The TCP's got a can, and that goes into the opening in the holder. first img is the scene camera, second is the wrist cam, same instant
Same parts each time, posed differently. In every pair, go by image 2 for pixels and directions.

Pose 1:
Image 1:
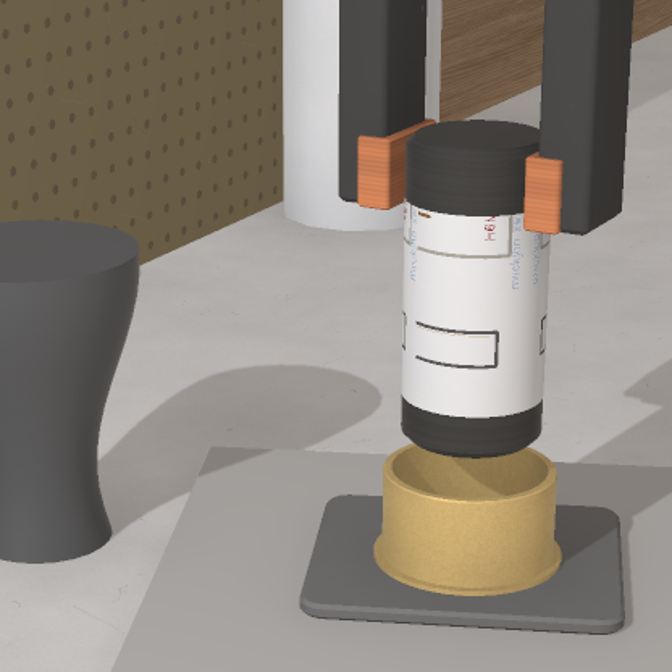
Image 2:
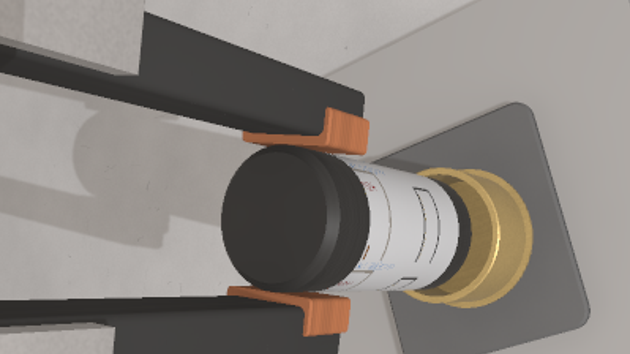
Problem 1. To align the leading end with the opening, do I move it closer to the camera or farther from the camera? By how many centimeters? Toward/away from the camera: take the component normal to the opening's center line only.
0.00 cm
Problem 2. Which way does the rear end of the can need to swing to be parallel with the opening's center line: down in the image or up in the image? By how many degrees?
0 deg
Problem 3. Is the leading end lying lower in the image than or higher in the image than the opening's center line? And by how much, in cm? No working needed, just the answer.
0.00 cm
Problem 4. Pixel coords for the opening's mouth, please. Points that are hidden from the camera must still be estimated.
[435, 235]
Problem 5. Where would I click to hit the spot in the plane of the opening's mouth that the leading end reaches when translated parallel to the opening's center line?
[435, 235]

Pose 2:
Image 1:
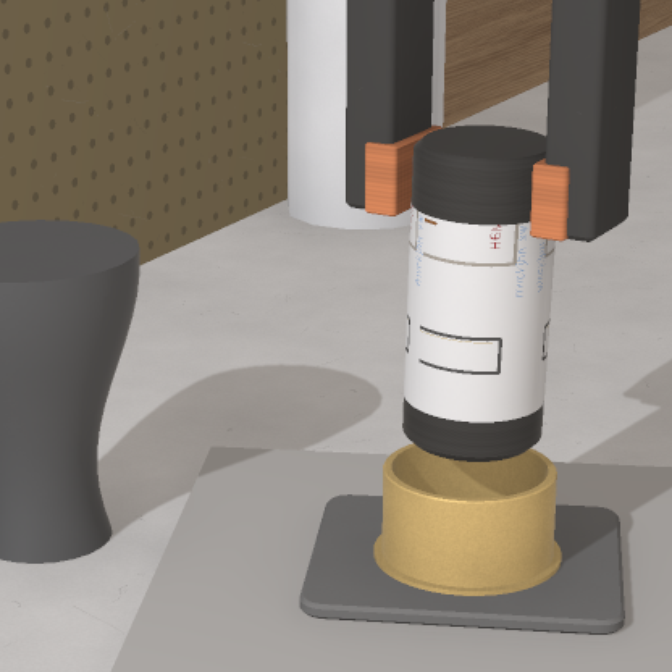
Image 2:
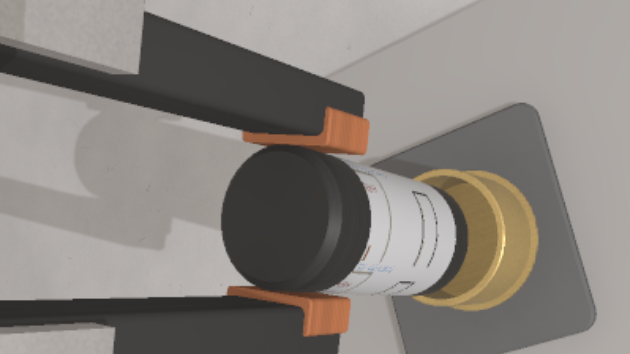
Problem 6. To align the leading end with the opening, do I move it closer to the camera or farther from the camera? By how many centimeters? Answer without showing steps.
Closer, 0.35 cm
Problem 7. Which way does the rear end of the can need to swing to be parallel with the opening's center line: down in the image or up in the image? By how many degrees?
Down, 2 deg
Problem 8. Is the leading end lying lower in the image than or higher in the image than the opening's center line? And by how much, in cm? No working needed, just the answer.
Lower, 0.14 cm
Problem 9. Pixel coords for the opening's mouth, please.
[440, 237]
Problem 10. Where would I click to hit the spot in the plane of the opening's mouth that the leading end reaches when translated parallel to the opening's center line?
[429, 241]

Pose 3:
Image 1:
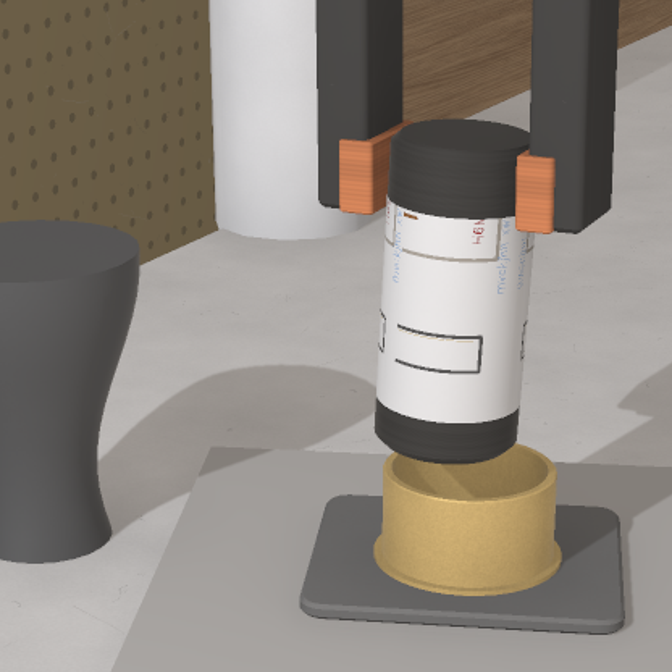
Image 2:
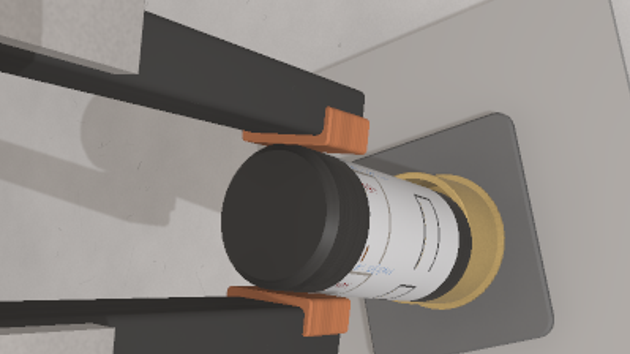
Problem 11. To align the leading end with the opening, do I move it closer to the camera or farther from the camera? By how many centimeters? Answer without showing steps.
Farther, 1.08 cm
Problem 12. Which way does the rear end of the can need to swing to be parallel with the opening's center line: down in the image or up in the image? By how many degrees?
Down, 2 deg
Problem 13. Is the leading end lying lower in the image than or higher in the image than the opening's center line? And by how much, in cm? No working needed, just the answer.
Lower, 0.20 cm
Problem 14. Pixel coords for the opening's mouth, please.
[409, 237]
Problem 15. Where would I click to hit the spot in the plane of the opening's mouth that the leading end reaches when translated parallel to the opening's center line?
[439, 248]
